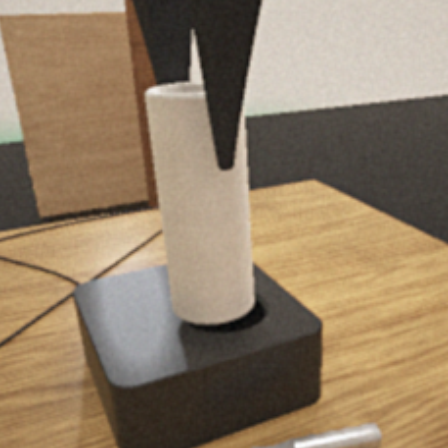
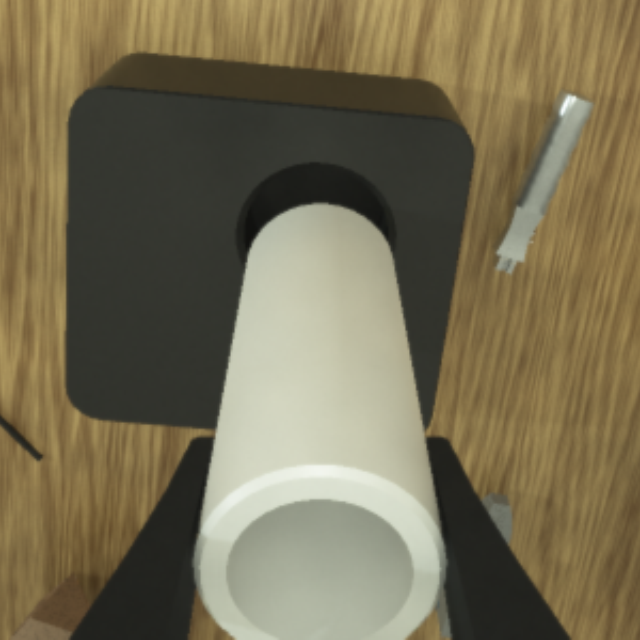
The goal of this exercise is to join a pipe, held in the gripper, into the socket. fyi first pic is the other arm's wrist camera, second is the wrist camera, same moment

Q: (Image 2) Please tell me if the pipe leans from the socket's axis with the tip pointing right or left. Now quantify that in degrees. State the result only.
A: 0°
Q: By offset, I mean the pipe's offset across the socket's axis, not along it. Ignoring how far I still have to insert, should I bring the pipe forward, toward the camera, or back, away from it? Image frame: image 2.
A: I should bring it forward.
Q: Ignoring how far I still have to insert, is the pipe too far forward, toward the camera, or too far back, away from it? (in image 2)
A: It's too far back.
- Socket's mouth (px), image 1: (225, 309)
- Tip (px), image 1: (213, 302)
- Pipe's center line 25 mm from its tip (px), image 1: (209, 254)
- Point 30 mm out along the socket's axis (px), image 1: (221, 253)
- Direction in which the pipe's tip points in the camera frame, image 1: [0.04, 0.90, 0.44]
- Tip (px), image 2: (320, 272)
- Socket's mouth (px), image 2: (316, 238)
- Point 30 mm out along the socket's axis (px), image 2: (315, 292)
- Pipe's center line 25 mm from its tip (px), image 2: (320, 322)
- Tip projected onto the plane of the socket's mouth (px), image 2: (320, 260)
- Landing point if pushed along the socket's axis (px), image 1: (214, 314)
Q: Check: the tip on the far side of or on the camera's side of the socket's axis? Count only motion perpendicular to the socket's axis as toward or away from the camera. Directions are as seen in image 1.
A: Camera's side
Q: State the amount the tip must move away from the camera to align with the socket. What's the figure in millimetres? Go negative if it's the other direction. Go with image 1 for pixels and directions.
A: 4
